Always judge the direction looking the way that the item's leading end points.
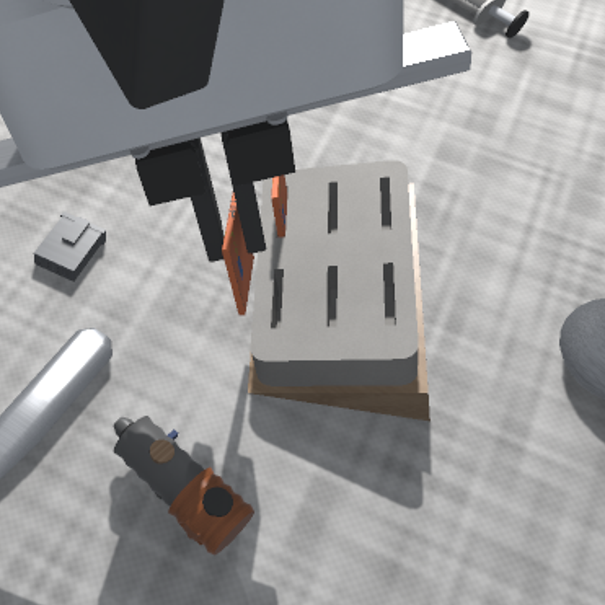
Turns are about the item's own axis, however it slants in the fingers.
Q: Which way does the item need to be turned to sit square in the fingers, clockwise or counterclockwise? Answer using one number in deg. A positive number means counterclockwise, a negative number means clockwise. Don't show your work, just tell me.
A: 14.6
